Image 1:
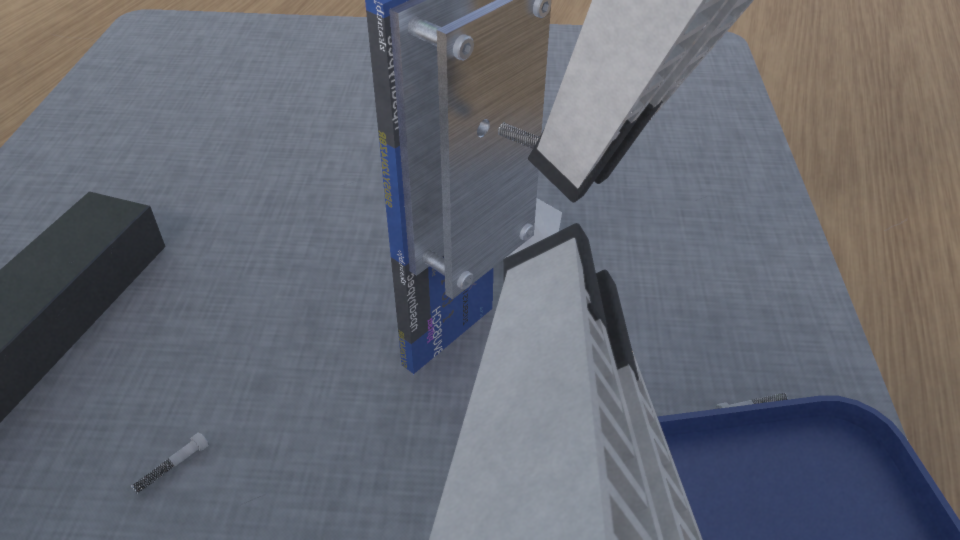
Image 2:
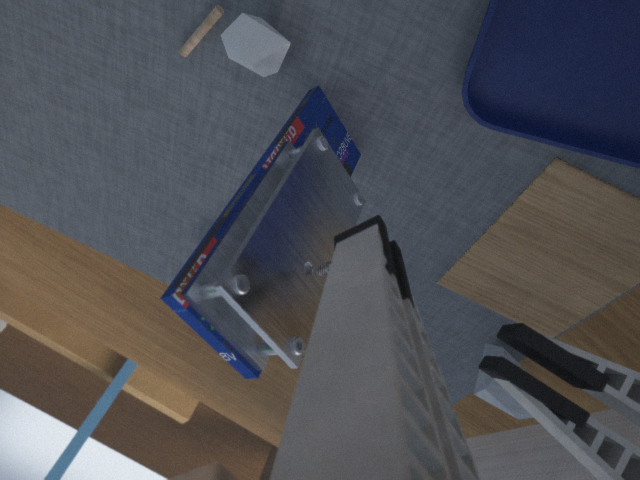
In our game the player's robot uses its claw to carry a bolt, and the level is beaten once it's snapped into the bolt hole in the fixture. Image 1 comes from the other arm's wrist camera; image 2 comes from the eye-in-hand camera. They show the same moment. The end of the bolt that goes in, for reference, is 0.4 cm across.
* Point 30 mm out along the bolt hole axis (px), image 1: (565, 169)
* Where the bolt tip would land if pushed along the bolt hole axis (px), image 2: (306, 273)
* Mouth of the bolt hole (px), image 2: (308, 269)
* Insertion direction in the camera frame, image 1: [-0.75, -0.46, 0.47]
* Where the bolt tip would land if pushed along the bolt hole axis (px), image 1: (483, 120)
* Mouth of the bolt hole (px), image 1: (483, 128)
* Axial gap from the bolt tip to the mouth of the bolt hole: 6.6 mm
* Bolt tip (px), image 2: (319, 271)

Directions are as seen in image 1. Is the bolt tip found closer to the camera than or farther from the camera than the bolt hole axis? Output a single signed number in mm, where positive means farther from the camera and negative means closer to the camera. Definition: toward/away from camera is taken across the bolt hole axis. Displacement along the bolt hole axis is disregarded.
-1.6

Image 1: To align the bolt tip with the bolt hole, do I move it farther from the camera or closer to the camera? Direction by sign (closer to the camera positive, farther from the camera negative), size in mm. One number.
-1.6

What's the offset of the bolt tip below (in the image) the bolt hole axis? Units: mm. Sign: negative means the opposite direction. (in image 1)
-2.2

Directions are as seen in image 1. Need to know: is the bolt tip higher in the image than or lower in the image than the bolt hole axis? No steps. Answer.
Higher
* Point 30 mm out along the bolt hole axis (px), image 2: (374, 255)
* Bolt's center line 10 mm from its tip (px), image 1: (531, 141)
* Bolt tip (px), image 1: (501, 128)

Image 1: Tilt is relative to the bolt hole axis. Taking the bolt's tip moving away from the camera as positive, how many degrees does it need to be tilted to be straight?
8°
